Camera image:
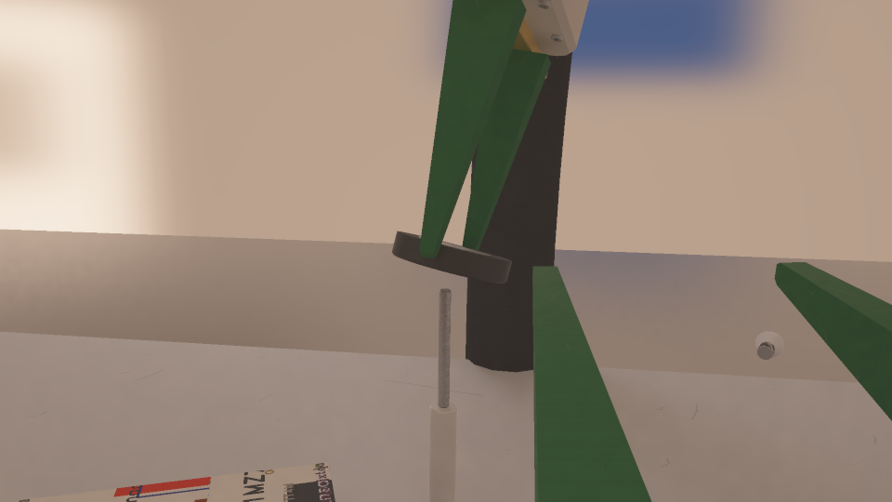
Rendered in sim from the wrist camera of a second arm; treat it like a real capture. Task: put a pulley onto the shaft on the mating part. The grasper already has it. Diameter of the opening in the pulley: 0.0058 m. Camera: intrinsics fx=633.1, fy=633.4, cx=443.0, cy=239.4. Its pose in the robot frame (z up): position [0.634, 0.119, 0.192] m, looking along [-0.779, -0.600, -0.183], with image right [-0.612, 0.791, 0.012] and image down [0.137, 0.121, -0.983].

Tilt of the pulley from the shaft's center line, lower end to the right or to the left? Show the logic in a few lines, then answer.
Lower end at (448, 268)
10 mm back along its center line: (454, 244)
If it were straight, that would be at (449, 243)
The difference has a component of 6.0 px to the right
At about 2.52 px/mm, that's 6.0 / 2.52 = 2.4 mm
Its rear end leans asin(2.4 / 10) = 14° that way, so its lower end points to the left
Final answer: left

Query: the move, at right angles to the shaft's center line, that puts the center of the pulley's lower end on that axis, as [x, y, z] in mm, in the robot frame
[0.1, -1.6, 0.0]

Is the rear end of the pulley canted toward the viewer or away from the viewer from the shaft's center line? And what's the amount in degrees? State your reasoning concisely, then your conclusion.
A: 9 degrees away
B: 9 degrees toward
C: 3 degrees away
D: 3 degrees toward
If it were straight, the pulley would be seen about 77° from end-on
It's seen about 86° from end-on
Its rear end leans 86 - 77 = 9° away from the viewer, so its lower end points toward the viewer
Final answer: A

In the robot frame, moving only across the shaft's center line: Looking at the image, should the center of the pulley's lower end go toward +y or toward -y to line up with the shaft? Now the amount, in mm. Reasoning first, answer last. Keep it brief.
Move to the right ≈ -1.3 mm, along [-0.61, 0.80, 0.00]
Move away from the viewer ≈ 0.9 mm, along [-0.80, -0.61, 0.00]
y: -1.3 × 0.8 + 0.9 × -0.61 = -1.6 mm
Final answer: 1.6 mm -y

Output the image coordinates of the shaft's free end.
(445, 289)

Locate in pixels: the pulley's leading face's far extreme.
(446, 263)

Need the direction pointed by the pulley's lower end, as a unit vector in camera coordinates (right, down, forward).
[-0.25, 0.97, 0.03]

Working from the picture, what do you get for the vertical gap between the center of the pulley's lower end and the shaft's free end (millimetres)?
9.0

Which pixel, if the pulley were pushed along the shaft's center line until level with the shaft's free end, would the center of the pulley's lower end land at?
(448, 290)

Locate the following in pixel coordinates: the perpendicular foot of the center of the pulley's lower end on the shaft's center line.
(445, 267)
